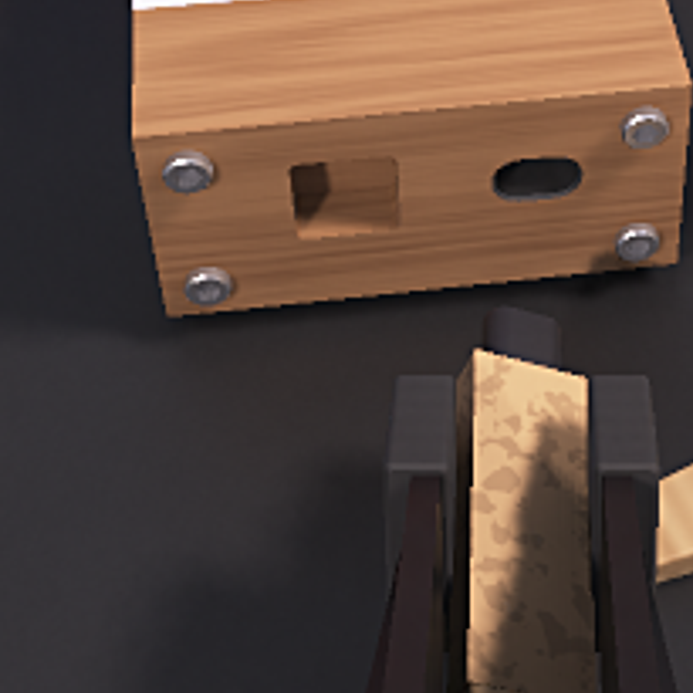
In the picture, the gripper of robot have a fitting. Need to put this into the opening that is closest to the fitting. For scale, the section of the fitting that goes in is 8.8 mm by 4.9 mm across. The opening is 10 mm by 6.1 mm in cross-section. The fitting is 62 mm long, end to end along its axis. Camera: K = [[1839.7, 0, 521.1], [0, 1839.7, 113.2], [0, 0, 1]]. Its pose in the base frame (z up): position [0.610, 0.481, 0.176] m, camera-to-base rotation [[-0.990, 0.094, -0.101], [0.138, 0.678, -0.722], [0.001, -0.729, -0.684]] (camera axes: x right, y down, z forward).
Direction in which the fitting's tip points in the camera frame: [0.00, -0.68, 0.74]
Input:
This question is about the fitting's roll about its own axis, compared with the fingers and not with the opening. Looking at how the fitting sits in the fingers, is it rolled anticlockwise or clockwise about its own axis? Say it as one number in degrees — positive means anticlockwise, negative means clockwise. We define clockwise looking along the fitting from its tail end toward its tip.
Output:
-22
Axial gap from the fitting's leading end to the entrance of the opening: 25.0 mm
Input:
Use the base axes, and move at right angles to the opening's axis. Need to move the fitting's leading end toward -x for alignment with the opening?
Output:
Yes
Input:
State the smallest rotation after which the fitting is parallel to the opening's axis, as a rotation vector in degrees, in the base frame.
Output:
[0, 0, 8]
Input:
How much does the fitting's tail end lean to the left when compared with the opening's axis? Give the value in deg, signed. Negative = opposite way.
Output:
8
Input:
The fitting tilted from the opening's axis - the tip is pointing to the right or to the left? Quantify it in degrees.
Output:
Right, 8°
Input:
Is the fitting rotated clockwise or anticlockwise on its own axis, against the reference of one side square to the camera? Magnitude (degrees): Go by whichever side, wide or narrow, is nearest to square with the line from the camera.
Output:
Clockwise, 22°
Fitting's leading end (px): (521, 325)
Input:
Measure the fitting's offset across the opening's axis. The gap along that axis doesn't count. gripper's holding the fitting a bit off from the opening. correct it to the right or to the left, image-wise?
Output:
to the right
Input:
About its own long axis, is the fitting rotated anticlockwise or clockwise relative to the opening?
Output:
Clockwise
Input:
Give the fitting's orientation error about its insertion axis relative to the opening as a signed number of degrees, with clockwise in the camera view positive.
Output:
22°
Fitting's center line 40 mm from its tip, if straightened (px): (582, 659)
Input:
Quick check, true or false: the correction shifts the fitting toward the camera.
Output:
False
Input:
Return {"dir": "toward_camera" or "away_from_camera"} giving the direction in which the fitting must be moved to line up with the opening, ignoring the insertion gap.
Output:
{"dir": "away_from_camera"}
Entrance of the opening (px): (537, 179)
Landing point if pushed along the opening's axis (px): (492, 162)
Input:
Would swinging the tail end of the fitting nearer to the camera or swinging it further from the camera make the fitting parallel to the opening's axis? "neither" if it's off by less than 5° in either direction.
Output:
neither
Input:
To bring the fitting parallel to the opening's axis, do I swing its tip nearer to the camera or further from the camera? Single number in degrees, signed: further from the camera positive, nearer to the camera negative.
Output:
-2
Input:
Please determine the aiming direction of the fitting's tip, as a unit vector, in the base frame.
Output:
[-0.14, -0.99, -0.01]
